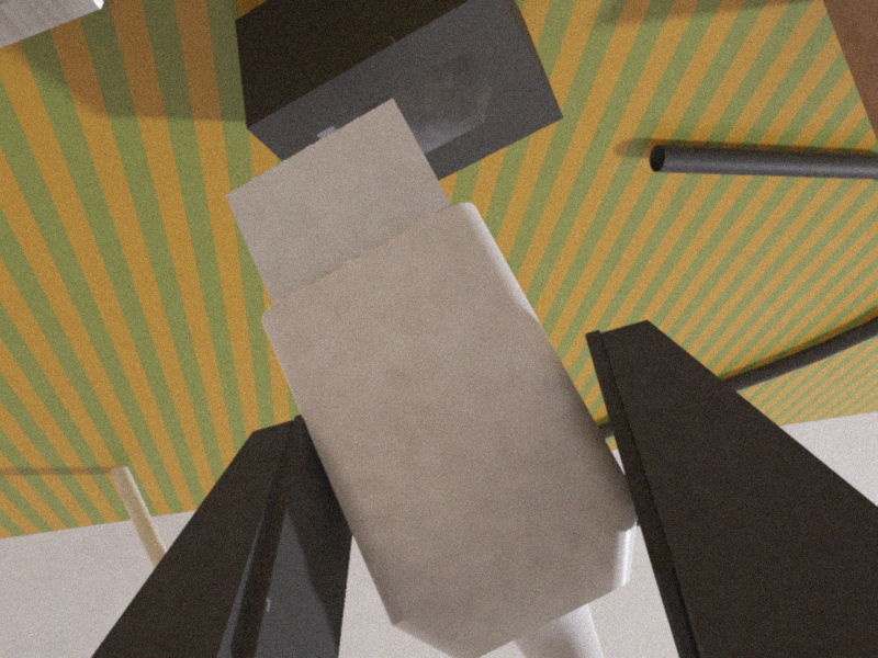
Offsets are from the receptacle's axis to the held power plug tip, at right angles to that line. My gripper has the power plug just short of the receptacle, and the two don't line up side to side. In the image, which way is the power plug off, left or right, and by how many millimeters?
Left, 12.1 mm

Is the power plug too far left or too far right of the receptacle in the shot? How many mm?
Left, 12.1 mm

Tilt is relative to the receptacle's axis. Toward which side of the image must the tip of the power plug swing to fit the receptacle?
Right

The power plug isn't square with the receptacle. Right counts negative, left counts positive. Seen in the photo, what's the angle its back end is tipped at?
-13°

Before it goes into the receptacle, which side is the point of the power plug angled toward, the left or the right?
It's angled toward the left.

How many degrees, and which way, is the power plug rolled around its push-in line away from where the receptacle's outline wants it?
9° clockwise.

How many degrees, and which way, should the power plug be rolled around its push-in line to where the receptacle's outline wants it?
9° counterclockwise.

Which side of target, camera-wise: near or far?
Near.

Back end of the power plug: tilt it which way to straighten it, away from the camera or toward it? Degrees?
Toward the camera, 11°

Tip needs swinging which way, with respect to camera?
Away from the camera.

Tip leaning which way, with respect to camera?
Toward the camera.
